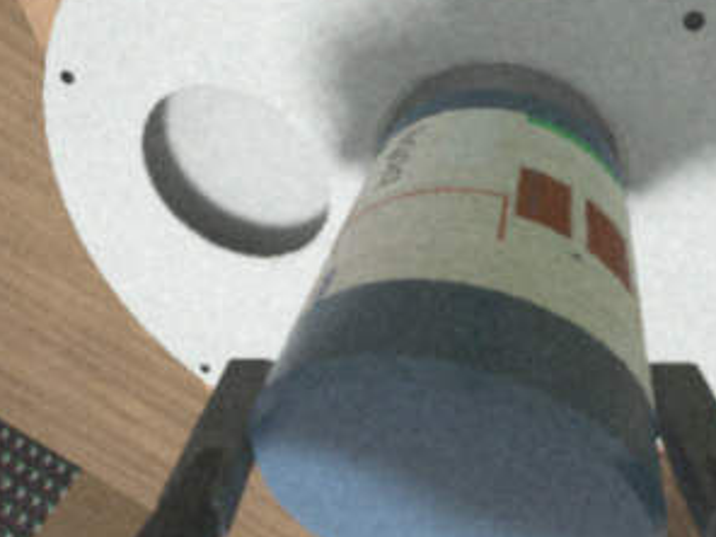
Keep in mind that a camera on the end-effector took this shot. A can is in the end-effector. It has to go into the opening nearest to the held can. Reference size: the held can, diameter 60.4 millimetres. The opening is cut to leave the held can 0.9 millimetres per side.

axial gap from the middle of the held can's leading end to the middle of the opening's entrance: 0.97 cm
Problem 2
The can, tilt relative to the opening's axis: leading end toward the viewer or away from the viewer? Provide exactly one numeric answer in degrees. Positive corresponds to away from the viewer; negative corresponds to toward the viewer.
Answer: -3
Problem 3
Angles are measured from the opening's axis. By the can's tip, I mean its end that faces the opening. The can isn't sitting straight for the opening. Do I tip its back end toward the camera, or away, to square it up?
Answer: Toward
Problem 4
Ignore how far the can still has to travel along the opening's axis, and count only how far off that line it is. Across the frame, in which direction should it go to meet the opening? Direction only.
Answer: left
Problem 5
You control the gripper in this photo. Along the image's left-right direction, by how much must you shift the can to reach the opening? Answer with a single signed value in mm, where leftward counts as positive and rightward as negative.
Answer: +1.1 mm
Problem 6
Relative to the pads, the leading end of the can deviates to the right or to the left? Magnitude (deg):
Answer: right, 10 degrees
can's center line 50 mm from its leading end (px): [464, 372]
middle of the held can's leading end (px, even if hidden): [495, 193]
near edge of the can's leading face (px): [516, 94]
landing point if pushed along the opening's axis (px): [499, 172]
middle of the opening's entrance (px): [495, 174]
